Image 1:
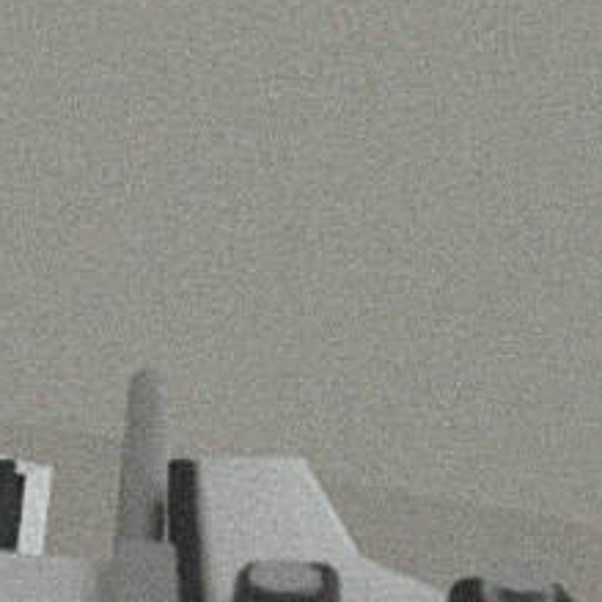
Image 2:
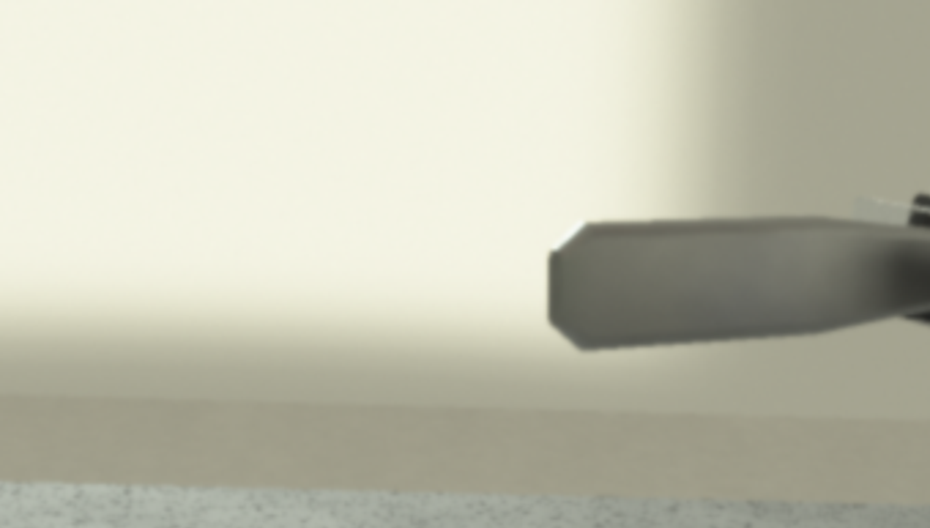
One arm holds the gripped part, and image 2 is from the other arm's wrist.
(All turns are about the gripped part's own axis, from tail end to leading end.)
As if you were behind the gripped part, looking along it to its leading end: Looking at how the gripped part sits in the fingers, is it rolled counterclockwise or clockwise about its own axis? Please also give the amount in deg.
5° clockwise
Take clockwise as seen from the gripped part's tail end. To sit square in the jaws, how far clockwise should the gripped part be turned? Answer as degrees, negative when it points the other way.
-5
